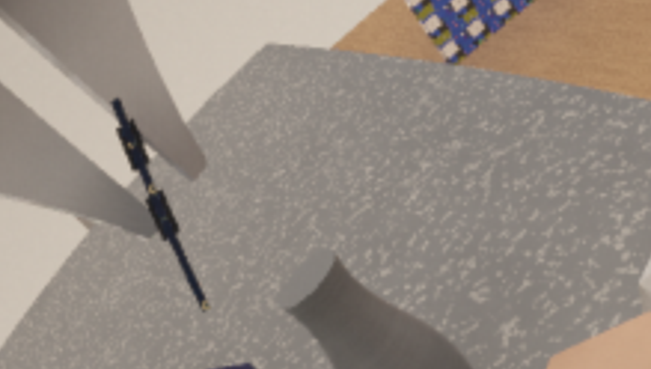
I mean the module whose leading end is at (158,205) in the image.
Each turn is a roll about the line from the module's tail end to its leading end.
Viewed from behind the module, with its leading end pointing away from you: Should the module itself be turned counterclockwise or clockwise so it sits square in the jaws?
clockwise
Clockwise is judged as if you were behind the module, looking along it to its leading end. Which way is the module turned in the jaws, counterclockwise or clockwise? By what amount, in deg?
counterclockwise, 24 degrees
